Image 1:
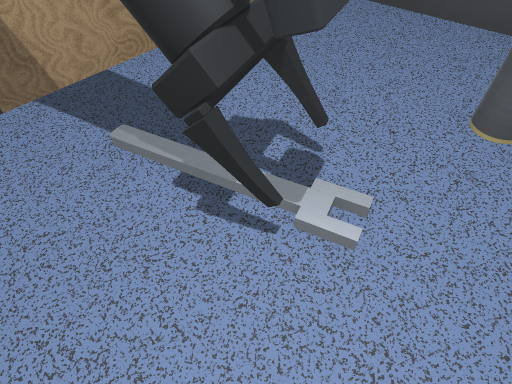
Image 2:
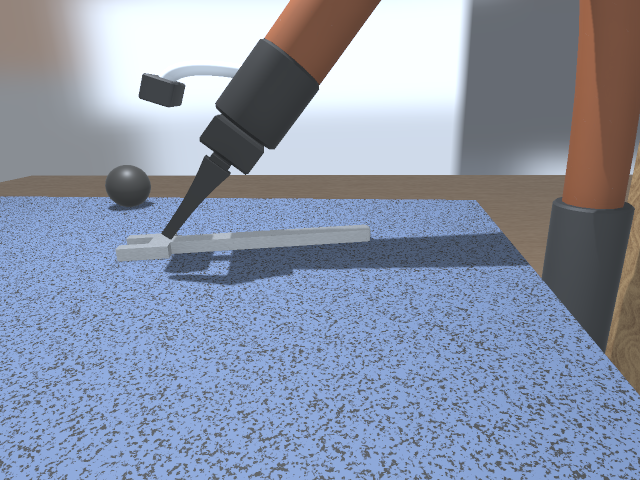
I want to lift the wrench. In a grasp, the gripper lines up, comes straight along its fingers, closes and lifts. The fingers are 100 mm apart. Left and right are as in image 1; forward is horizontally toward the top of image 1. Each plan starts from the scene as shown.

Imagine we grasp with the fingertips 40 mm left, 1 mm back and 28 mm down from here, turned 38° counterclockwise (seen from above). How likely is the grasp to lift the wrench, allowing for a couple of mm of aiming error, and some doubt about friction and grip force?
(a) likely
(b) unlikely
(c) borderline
b

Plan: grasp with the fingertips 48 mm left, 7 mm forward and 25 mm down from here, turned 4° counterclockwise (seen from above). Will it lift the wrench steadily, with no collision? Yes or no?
Yes

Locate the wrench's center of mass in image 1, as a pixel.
(234, 176)

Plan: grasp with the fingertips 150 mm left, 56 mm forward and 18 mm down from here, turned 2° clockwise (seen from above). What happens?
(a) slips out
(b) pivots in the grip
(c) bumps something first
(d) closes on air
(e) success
d

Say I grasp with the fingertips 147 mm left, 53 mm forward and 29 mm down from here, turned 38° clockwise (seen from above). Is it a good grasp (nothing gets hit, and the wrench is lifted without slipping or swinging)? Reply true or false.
false

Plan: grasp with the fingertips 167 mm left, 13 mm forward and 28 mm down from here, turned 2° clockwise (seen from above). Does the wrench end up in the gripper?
No

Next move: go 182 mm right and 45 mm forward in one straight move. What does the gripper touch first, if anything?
The can

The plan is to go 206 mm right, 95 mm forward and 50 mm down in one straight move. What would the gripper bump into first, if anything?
The table

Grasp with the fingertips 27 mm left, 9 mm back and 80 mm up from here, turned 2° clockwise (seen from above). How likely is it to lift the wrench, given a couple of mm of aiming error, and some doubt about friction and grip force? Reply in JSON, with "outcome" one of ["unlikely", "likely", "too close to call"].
{"outcome": "unlikely"}

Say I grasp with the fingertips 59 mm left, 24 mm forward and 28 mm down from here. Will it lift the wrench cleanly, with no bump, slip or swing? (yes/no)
yes

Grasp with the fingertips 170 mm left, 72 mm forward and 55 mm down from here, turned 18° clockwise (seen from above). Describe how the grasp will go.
A finger hits the table on the way in.
